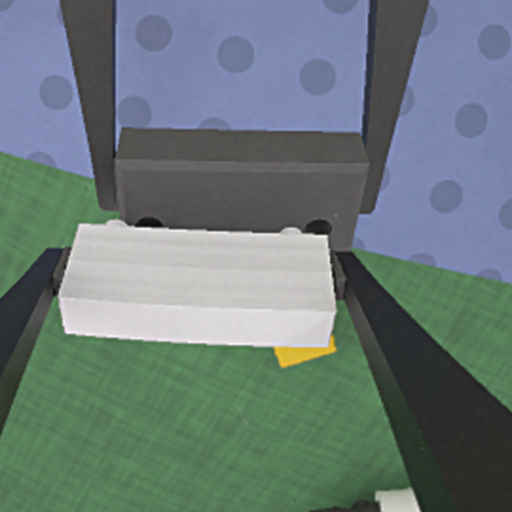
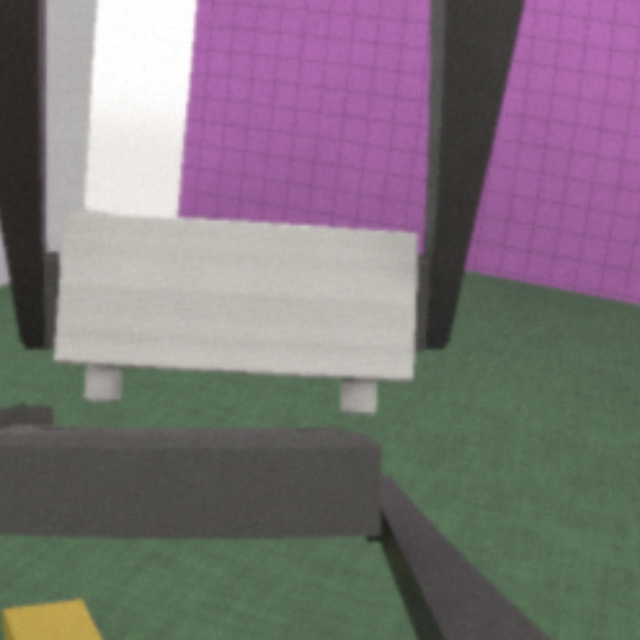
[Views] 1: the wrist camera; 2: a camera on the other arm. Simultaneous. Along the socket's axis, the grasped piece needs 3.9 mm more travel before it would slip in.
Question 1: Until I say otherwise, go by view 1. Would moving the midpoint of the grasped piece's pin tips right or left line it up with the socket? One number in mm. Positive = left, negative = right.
-8.2
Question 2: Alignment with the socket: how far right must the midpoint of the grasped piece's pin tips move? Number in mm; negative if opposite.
8.2
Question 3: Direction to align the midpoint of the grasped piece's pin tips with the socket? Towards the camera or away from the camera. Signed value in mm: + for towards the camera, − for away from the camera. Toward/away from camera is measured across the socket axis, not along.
-3.0
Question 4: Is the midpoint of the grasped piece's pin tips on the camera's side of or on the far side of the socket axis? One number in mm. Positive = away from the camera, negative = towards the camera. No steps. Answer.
-3.0
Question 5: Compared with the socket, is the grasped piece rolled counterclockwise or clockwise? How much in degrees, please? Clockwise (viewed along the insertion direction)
1 degree counterclockwise
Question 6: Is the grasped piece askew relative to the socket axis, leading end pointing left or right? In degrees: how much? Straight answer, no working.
3 degrees right
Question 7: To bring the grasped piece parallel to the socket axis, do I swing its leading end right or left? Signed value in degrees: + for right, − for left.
-3
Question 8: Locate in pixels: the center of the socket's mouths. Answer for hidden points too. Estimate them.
[234, 229]
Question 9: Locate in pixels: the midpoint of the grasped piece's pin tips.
[203, 231]
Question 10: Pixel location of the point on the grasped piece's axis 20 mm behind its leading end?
[198, 288]
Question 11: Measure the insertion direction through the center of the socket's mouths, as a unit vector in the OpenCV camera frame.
[-0.01, -0.53, 0.85]
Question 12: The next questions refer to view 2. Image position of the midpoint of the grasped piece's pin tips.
[231, 408]
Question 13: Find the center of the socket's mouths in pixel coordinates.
[183, 430]
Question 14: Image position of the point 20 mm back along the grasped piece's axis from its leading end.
[237, 295]
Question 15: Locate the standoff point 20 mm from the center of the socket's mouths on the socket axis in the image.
[184, 318]
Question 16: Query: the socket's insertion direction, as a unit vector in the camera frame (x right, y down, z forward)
[0.00, 0.99, -0.13]
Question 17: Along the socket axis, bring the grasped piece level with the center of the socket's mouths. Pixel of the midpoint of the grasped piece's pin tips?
[231, 431]
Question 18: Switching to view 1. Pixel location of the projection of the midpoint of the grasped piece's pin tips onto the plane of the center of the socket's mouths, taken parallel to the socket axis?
[203, 221]
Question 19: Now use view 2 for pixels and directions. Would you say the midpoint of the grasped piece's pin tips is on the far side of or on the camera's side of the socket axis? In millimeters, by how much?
2.2 mm to the camera's side
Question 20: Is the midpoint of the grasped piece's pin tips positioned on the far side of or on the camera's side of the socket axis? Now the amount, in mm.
2.2 mm to the camera's side
